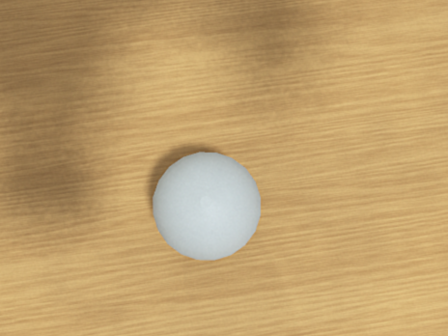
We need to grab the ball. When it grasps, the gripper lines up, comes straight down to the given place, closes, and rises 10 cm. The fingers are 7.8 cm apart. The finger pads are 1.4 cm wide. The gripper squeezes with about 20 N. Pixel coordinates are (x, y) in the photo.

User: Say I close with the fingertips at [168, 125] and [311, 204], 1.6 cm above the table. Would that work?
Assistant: No
